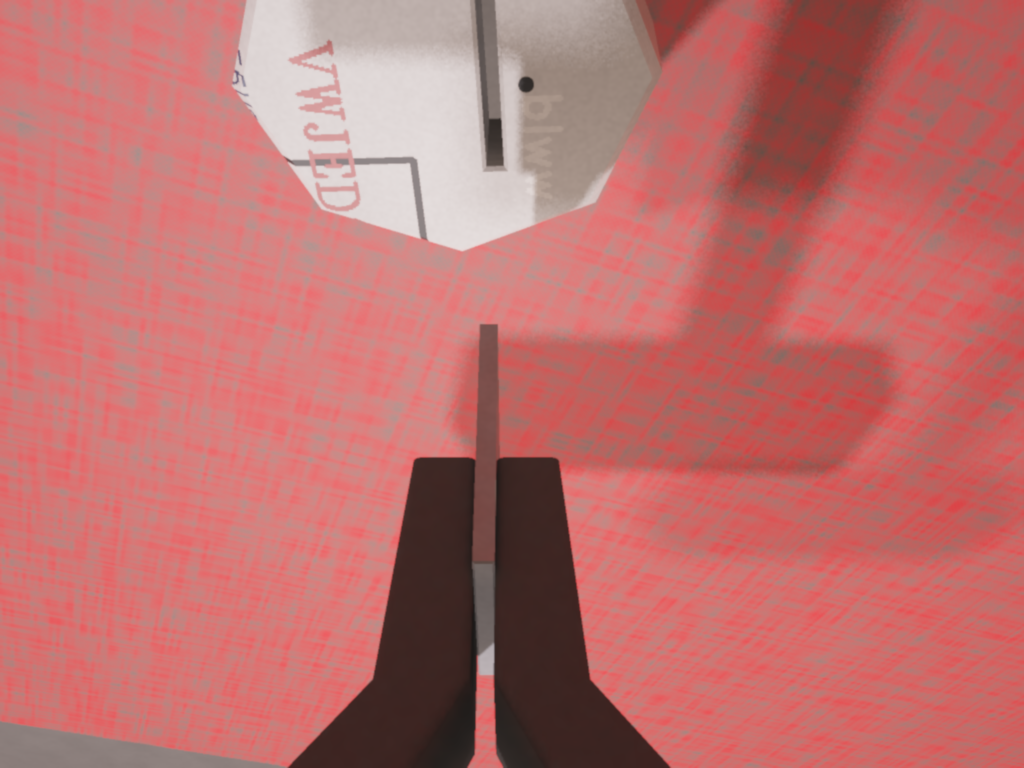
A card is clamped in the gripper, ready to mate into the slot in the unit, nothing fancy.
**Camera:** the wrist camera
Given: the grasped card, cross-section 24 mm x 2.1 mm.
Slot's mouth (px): x=489, y=84
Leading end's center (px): x=490, y=391
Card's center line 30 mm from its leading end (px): x=486, y=606
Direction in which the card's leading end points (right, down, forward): [0.00, -0.75, 0.67]
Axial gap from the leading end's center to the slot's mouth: 27.2 mm
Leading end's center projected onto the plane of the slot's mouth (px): x=496, y=255
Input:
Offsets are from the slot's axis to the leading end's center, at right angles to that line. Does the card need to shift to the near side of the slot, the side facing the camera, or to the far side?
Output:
near
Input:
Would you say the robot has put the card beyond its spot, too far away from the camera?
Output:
Yes
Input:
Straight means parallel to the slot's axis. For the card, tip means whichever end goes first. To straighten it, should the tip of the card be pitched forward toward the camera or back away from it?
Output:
The tip should be pitched back away from the camera.
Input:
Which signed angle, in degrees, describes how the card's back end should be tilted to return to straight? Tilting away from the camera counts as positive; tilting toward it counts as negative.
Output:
-2°
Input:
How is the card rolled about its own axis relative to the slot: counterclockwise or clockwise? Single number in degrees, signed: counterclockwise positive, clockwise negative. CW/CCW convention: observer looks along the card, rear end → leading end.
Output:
-2
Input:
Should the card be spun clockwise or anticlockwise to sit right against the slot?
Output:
anticlockwise
